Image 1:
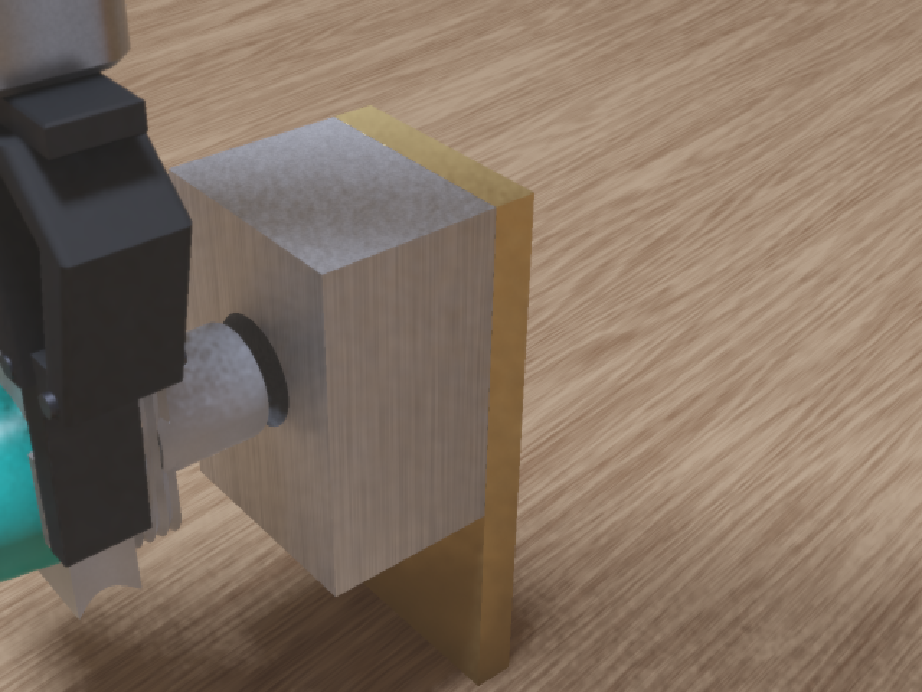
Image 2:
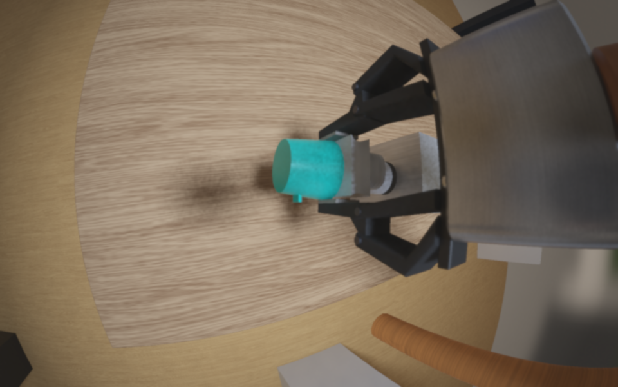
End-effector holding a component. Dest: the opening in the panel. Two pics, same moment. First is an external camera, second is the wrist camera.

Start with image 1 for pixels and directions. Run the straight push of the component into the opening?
Yes. It's lined up and straight, so slide it straight in.
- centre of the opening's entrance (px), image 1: [254, 370]
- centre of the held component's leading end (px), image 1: [236, 377]
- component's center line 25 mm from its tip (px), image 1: [138, 418]
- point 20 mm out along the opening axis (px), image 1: [178, 402]
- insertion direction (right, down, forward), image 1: [0.76, -0.34, 0.55]
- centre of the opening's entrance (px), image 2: [384, 178]
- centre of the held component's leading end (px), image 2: [380, 177]
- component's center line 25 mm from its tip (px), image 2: [357, 174]
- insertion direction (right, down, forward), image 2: [0.90, 0.04, 0.44]
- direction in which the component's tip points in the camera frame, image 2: [0.90, 0.05, 0.43]
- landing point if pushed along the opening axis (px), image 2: [384, 178]
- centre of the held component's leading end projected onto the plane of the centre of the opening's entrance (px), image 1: [254, 370]
